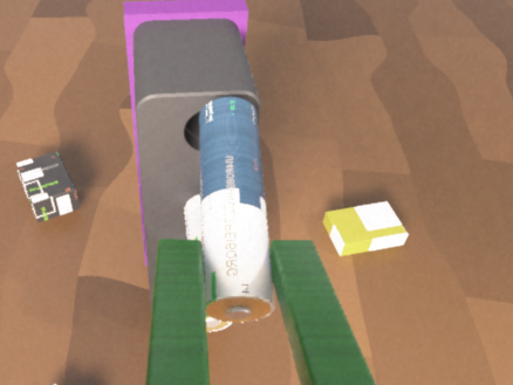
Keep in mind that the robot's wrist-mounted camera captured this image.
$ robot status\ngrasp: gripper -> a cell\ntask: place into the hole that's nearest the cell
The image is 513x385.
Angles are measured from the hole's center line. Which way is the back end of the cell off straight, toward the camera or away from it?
Away from the camera, by 9°.
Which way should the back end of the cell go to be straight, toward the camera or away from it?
Toward the camera, by 9°.
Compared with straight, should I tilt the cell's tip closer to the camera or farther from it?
Farther from the camera.
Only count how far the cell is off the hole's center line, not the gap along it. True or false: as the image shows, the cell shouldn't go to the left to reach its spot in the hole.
False
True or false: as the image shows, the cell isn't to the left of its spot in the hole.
True
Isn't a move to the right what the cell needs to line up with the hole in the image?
No
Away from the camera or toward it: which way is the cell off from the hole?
toward
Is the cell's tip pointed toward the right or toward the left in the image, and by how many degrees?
Toward the right, 7°
